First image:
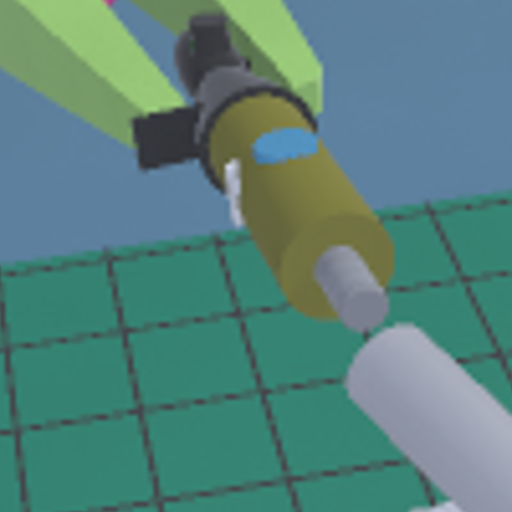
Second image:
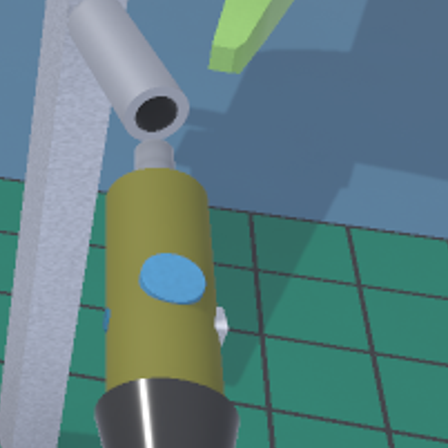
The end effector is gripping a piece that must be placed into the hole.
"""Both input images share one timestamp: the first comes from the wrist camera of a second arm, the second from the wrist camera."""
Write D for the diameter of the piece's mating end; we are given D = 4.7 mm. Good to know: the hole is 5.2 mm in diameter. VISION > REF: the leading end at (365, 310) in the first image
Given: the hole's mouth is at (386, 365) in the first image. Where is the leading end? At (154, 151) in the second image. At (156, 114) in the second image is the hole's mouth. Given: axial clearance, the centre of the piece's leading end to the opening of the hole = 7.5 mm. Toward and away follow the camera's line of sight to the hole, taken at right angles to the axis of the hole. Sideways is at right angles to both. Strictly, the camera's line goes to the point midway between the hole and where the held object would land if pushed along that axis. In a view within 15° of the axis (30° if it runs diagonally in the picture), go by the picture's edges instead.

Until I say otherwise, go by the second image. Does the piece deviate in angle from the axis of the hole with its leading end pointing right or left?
right
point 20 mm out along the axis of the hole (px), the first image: (266, 247)
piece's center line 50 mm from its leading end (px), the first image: (235, 107)
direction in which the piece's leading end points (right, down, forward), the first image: [0.22, 0.48, -0.85]
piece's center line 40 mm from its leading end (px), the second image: (165, 426)
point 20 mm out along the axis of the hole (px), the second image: (217, 208)
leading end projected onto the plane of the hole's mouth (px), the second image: (133, 118)
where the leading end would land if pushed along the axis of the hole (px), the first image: (413, 356)
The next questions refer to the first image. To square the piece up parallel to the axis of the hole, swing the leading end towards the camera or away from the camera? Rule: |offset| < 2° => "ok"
away
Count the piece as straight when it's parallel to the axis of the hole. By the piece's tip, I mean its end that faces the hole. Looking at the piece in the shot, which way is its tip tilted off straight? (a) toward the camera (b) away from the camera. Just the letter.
a
